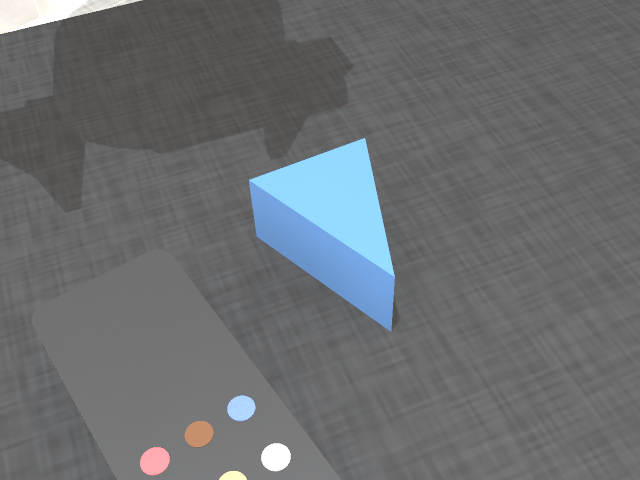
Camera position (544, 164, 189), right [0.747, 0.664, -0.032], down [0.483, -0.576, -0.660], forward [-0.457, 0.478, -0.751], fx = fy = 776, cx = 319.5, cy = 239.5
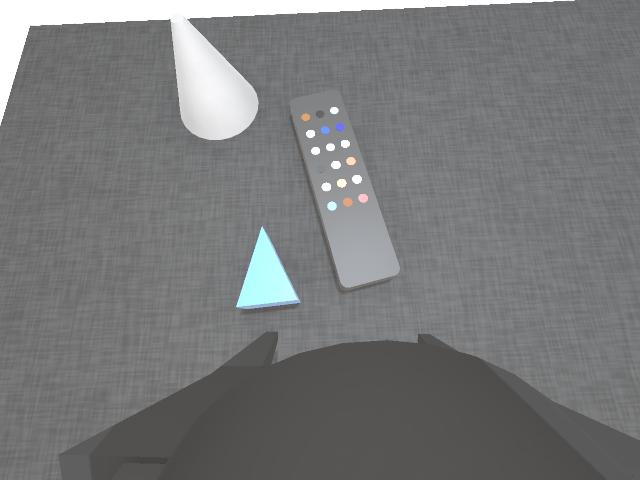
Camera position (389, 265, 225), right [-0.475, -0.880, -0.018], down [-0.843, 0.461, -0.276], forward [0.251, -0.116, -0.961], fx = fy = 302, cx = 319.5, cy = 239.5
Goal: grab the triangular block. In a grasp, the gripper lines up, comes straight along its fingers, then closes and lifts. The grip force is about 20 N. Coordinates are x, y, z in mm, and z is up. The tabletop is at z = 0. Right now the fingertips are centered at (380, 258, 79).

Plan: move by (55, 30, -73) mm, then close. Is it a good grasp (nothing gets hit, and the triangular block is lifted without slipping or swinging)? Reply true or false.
true

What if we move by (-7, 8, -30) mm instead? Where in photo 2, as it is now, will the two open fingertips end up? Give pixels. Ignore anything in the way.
(278, 352) and (396, 354)

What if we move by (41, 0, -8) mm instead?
(245, 262) and (368, 263)

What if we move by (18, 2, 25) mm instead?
(243, 298) and (407, 301)

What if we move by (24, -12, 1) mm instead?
(278, 276) and (412, 278)
